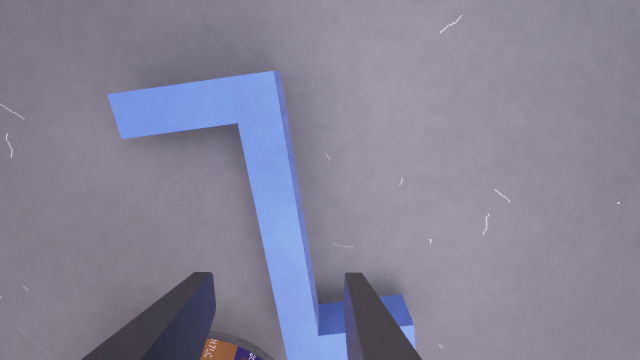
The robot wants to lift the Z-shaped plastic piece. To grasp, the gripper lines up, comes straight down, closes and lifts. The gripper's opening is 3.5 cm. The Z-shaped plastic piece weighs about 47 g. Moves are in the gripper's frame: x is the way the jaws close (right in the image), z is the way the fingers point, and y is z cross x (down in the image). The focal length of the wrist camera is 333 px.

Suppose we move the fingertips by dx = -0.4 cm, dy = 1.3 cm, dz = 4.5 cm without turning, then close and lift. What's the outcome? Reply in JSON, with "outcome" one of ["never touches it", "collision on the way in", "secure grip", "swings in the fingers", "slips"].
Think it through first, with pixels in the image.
Open fingertips: (239, 248) and (324, 248)
Their height above the table: 0.5 cm
Way in: clear.
The fingers overlap it by 1.4 cm from their tips.
Width at the pads: 1.5 cm
Once gripped, the pads press on it head-on.
Weight: about 47 g
Center of mass: (284, 229), 1.1 cm horizontally from the middle of where it's gripped
The pads can hold that.
Answer: {"outcome": "secure grip"}
